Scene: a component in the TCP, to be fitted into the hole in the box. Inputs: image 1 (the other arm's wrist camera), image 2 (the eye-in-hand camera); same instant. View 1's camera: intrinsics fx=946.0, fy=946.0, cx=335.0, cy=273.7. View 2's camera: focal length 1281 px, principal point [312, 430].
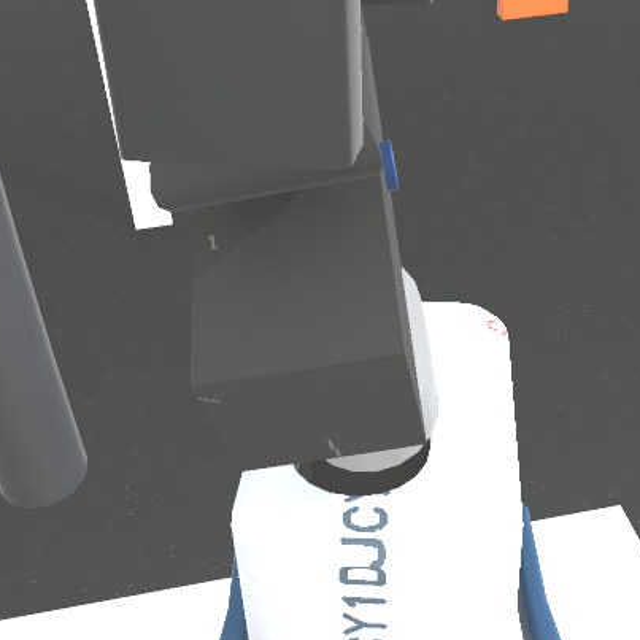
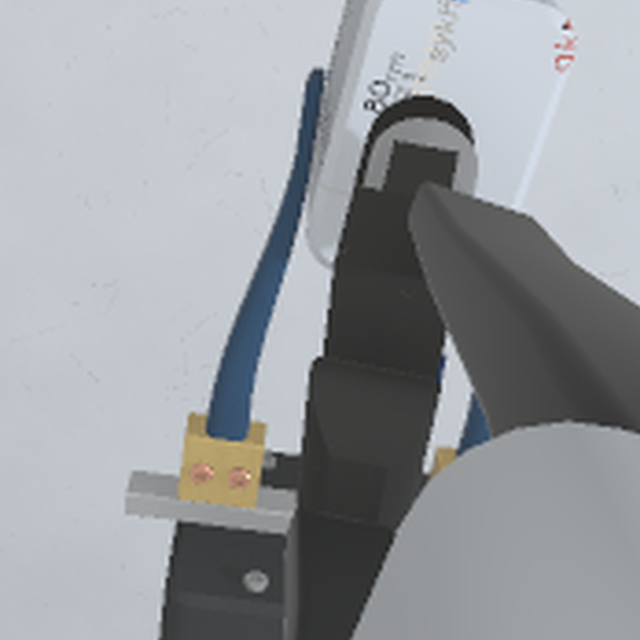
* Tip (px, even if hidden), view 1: [368, 385]
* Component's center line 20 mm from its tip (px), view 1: [340, 299]
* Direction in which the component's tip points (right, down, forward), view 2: [0.19, -0.77, 0.61]
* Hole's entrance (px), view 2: [413, 171]
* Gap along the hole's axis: 6 mm
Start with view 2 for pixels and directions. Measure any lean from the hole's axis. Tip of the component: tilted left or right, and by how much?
Right by 15°
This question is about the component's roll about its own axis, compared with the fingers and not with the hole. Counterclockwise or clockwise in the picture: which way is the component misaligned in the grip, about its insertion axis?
counterclockwise
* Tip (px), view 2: [422, 177]
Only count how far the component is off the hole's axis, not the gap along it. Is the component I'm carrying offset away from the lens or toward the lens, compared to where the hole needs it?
It's offset toward the lens.
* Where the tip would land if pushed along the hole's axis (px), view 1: [369, 418]
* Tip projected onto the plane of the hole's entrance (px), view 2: [419, 166]
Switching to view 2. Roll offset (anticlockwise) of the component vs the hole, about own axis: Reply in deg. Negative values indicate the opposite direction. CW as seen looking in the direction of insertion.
8
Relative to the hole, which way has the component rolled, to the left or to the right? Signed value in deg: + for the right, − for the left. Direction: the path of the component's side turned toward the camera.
-8
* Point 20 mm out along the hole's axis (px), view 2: [420, 215]
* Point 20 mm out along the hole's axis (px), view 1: [356, 297]
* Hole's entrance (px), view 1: [362, 424]
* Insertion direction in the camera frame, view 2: [0.01, -0.52, 0.85]
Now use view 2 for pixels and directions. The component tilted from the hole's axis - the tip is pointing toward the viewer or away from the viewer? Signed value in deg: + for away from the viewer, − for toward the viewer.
-18
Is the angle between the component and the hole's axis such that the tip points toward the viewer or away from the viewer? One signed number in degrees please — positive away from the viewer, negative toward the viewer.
-18
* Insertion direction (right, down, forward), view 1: [0.05, 0.85, 0.53]
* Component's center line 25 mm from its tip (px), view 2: [398, 285]
